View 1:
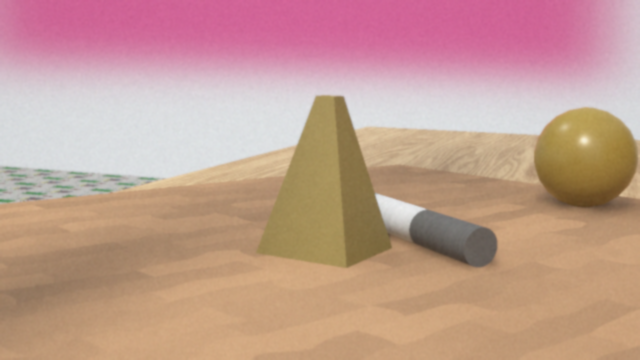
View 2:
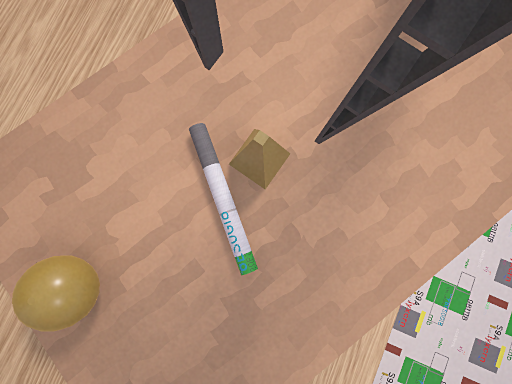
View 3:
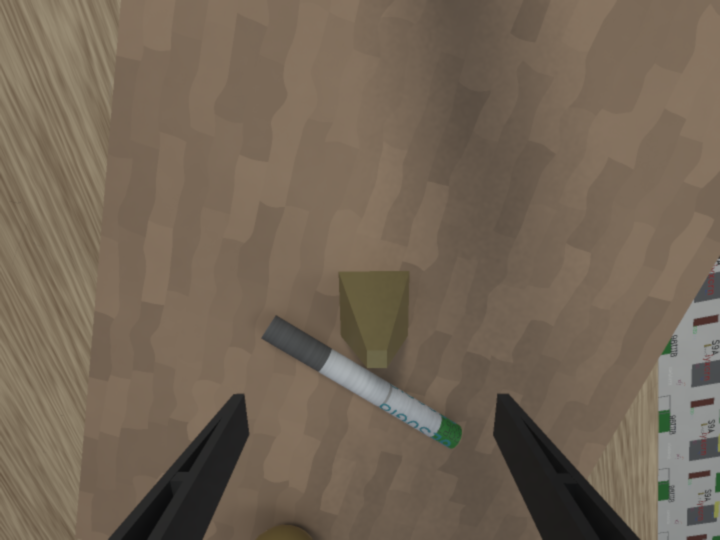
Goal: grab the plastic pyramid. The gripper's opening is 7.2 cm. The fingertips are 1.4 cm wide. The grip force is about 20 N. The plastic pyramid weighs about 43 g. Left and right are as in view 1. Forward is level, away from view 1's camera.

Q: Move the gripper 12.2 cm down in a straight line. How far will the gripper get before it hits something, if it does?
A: About 11.3 cm
